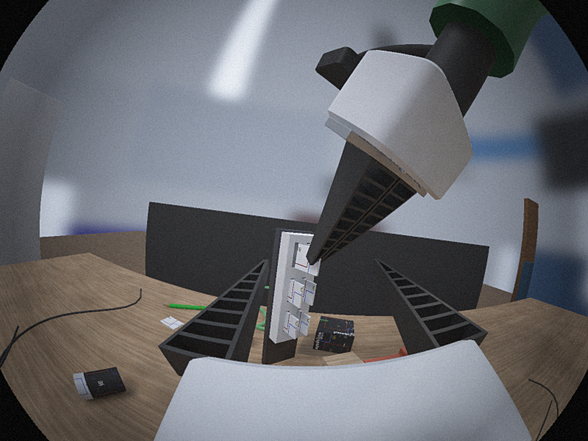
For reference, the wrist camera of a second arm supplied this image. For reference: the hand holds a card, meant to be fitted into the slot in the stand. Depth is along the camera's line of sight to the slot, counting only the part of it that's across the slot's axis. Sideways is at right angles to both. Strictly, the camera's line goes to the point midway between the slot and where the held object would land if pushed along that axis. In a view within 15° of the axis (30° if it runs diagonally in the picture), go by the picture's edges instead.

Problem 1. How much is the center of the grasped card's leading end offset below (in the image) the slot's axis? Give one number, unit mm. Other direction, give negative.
0

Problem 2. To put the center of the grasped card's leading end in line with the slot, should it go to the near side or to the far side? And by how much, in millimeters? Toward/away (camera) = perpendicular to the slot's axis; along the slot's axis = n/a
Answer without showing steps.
0 mm

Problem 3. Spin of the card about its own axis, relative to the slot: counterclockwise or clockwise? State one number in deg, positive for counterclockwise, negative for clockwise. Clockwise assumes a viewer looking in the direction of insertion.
-3
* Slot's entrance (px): (295, 255)
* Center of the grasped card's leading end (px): (297, 255)
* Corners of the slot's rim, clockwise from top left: (295, 242), (298, 242), (295, 267), (291, 268)
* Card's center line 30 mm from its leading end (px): (317, 262)
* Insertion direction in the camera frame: [-0.59, -0.08, 0.80]
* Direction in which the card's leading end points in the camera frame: [-0.59, -0.06, 0.81]
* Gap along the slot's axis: 3 mm
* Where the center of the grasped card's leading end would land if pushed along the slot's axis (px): (295, 255)
